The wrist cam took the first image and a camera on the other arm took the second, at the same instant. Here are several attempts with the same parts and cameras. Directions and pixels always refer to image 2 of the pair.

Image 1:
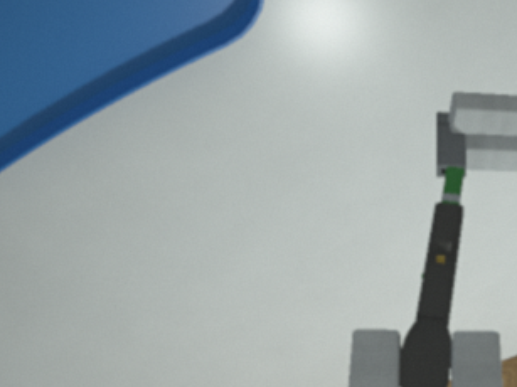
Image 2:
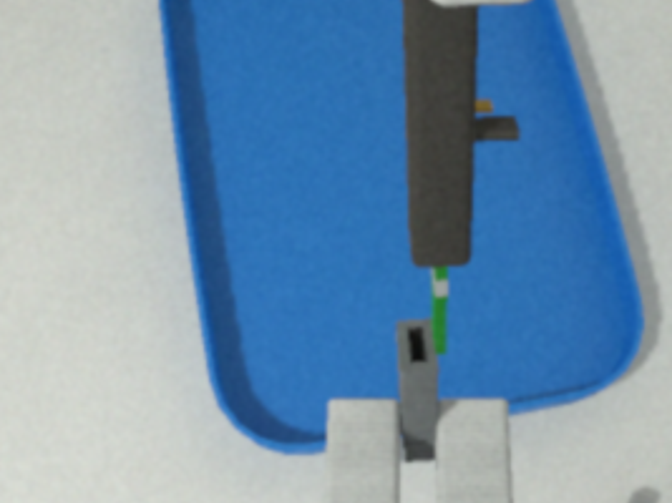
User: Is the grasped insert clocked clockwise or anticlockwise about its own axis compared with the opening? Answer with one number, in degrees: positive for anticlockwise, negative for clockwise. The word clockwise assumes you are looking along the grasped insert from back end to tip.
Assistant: 0

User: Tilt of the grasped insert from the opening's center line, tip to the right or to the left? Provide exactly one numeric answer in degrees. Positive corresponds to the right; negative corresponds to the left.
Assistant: 0

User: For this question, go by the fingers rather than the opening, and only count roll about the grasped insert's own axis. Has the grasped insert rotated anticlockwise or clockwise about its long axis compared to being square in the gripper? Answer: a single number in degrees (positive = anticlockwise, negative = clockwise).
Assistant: 0
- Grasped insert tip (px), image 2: [439, 342]
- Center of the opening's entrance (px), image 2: [417, 344]
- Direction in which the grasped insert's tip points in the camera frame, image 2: [0.01, 0.62, 0.78]

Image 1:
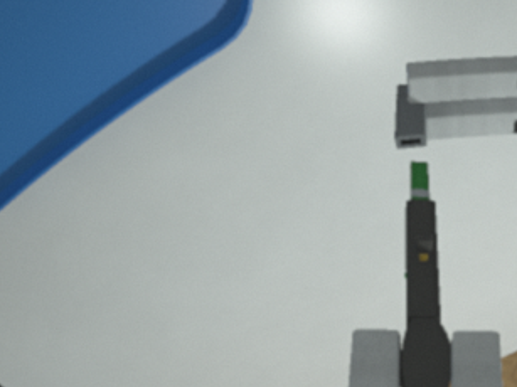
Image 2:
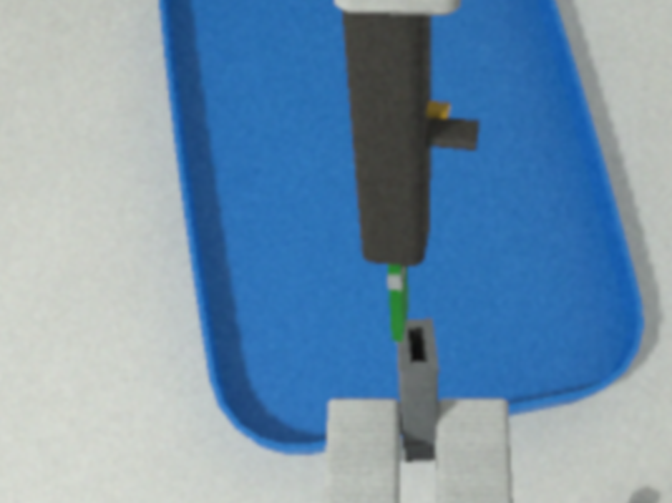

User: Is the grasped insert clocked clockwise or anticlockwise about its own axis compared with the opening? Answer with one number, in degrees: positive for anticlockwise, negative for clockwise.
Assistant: -13

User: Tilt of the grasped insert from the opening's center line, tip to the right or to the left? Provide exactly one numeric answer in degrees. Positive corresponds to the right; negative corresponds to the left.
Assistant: 0

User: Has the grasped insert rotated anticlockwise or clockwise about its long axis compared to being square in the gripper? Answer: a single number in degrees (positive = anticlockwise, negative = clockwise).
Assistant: -5
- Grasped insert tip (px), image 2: [400, 327]
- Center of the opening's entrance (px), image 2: [417, 344]
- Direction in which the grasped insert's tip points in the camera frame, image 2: [0.01, 0.51, 0.86]

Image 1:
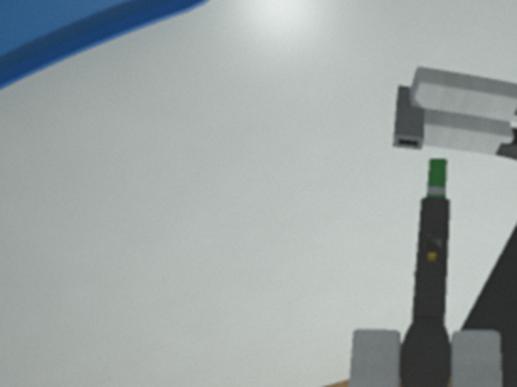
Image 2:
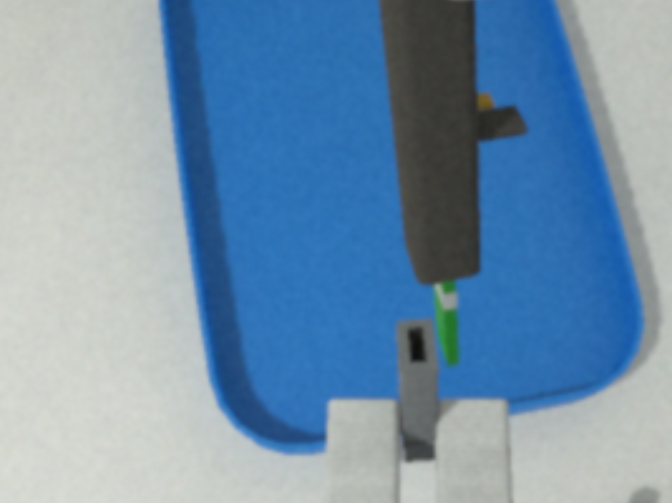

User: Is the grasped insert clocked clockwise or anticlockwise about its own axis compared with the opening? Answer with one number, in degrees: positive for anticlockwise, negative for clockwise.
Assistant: 8

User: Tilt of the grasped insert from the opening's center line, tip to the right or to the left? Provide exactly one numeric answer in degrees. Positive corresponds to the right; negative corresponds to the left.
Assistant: 3

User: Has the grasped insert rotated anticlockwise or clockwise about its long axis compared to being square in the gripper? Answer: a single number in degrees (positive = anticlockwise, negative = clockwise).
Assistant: 0
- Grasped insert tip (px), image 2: [448, 352]
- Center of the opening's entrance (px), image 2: [417, 344]
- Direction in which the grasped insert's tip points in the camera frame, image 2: [0.06, 0.55, 0.83]

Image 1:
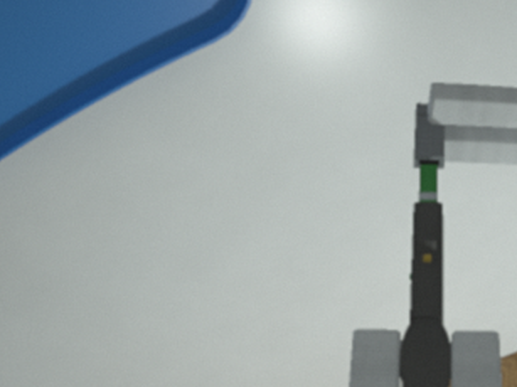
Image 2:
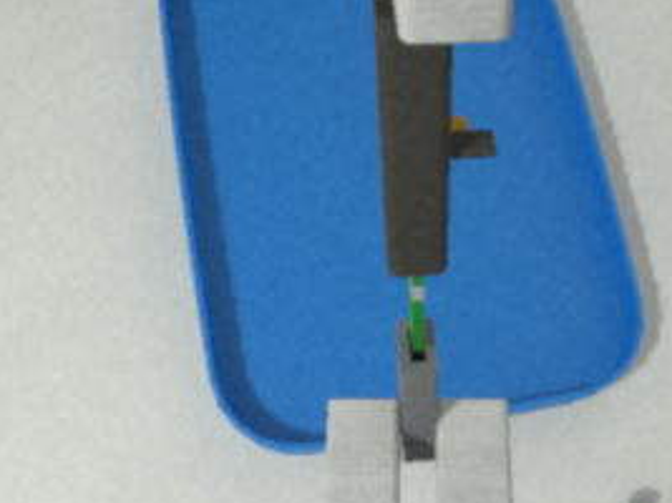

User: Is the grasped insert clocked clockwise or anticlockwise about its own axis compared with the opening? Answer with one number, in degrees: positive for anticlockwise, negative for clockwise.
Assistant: 0

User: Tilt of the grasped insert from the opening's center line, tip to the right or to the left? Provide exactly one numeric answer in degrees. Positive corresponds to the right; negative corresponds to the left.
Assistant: 0

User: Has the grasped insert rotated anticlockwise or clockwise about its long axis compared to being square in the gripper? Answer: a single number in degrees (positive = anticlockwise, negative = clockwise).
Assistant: 0
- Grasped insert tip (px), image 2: [416, 337]
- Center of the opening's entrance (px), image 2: [417, 344]
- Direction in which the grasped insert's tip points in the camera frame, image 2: [0.01, 0.52, 0.85]

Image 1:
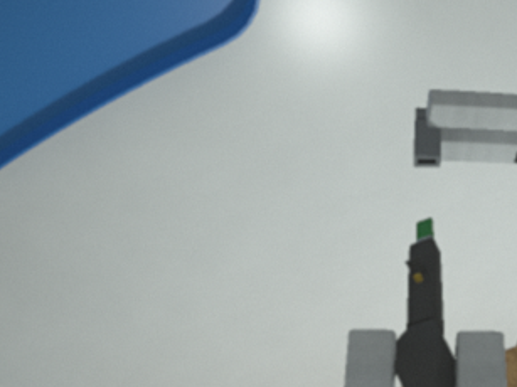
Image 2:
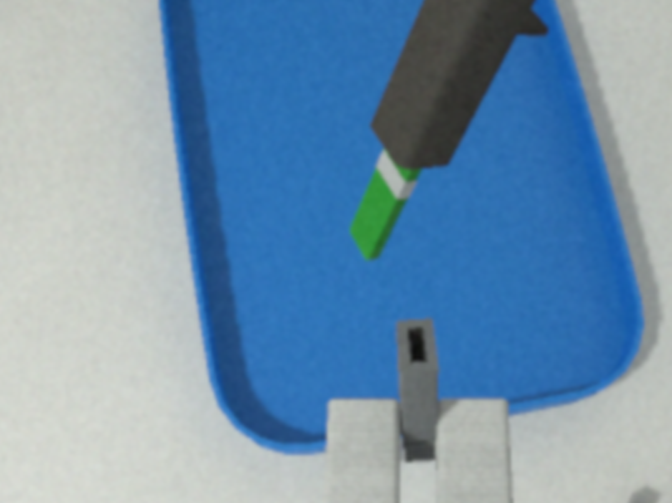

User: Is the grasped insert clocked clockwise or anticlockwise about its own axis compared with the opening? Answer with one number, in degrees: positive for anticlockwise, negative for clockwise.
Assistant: 23

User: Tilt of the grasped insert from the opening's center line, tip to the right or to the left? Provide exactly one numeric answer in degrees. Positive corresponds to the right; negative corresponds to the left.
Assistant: -21

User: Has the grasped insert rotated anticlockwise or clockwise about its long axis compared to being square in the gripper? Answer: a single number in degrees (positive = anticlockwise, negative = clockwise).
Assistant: 24
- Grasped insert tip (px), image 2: [362, 246]
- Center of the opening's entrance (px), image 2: [417, 344]
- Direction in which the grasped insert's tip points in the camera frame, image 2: [-0.34, 0.51, 0.79]

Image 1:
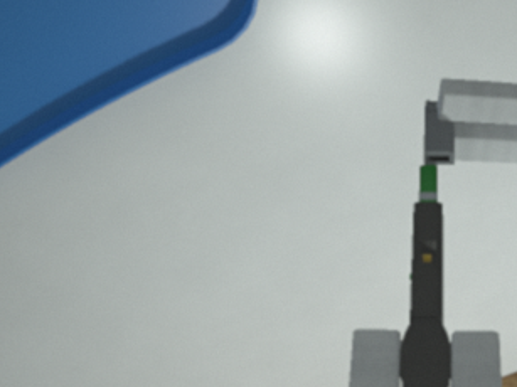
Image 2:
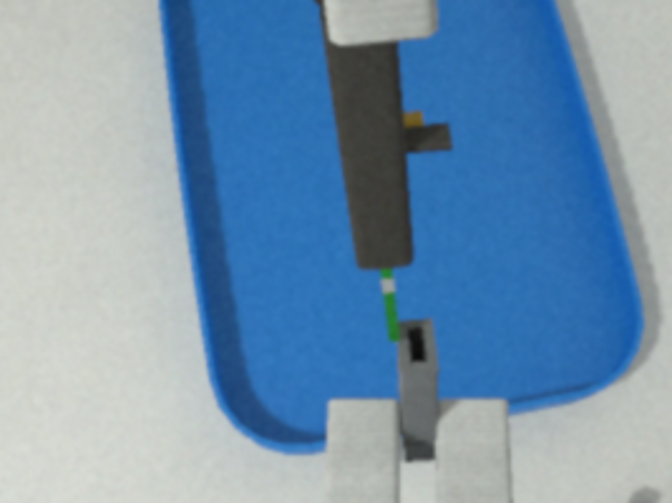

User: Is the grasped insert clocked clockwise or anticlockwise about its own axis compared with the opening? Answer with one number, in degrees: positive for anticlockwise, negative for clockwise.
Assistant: 0

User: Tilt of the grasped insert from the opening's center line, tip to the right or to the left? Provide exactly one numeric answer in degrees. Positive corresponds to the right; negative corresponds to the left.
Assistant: 2

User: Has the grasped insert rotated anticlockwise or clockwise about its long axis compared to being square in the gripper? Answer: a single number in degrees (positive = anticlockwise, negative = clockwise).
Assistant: 0
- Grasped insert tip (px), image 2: [393, 329]
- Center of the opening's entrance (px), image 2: [417, 344]
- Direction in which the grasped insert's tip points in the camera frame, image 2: [0.05, 0.52, 0.85]
